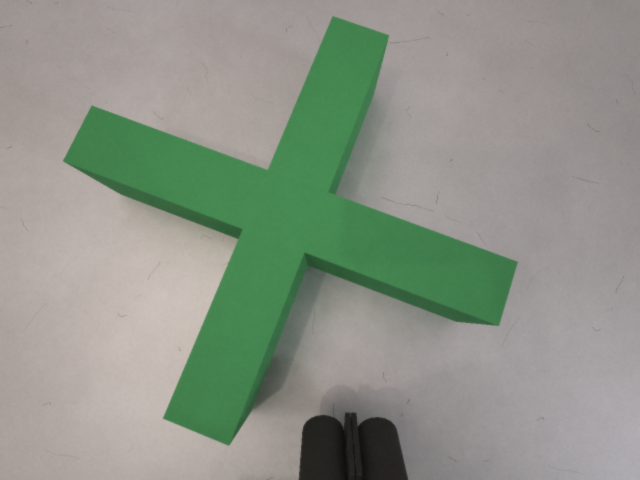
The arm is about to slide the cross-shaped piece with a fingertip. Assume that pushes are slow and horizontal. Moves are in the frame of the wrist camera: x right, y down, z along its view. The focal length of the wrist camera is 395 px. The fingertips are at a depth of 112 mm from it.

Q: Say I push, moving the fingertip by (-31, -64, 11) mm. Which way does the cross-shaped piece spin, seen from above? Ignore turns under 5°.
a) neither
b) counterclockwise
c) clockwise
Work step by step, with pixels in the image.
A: The push goes from (349, 431) to (245, 210).
In the image, it goes mostly up.
The center of mass is at (289, 223).
The push's line passes left of the center of mass.
Pushing up, left of the center of mass, turns it clockwise.
Answer: c

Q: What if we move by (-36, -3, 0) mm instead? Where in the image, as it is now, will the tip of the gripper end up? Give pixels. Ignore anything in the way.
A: (221, 420)
